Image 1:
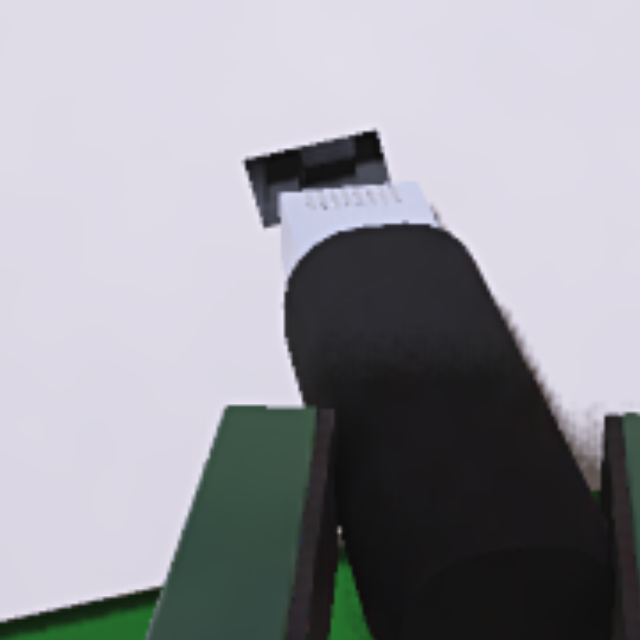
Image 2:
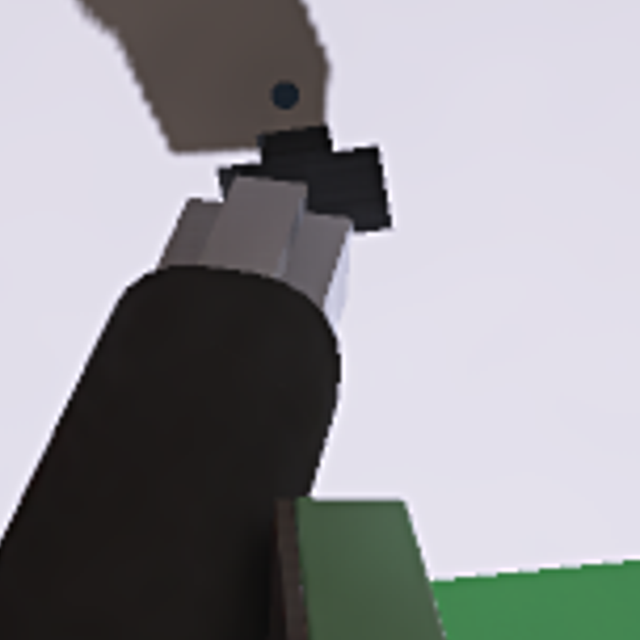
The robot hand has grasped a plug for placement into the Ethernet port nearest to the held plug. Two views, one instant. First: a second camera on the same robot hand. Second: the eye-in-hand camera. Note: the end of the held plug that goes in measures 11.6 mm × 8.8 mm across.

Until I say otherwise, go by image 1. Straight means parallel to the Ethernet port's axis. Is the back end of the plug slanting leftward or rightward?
It slants rightward.

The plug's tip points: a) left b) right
a

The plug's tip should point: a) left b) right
b

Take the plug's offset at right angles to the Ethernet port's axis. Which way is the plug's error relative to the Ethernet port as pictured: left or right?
Right

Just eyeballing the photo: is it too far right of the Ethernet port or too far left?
It's too far right.

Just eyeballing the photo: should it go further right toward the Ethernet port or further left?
It should go further left.

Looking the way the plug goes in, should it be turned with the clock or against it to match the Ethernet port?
Against it

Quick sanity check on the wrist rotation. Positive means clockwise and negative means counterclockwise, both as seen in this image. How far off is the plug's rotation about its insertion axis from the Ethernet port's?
13°
